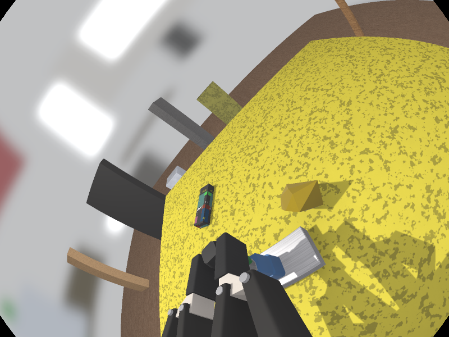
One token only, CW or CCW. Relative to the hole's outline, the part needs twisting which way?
CW
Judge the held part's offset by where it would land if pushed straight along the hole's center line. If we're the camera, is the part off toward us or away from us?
away from us
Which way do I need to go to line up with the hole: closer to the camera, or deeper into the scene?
Closer to the camera.
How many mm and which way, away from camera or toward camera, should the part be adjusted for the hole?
3.1 mm toward the camera.
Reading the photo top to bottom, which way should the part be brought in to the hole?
Toward the bottom
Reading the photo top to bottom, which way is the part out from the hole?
Toward the top
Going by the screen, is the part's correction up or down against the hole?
The correction is down on the screen.
